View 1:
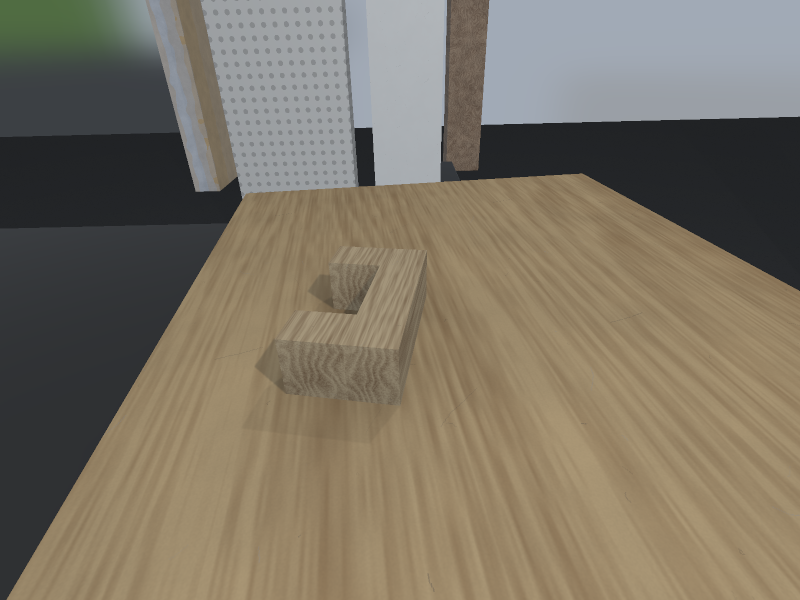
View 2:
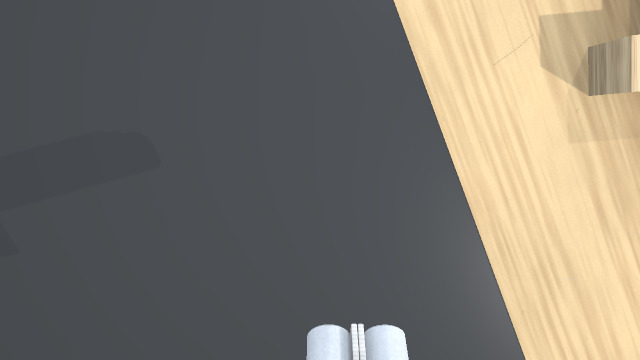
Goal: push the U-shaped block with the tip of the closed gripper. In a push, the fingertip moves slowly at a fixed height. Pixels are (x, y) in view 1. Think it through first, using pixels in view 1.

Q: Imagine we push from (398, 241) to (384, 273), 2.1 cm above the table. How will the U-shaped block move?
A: Center of mass: (374, 313)
The line of the push goes through the center of mass.
That leaves almost no lever to turn it.
Answer: It slides along with almost no turn.
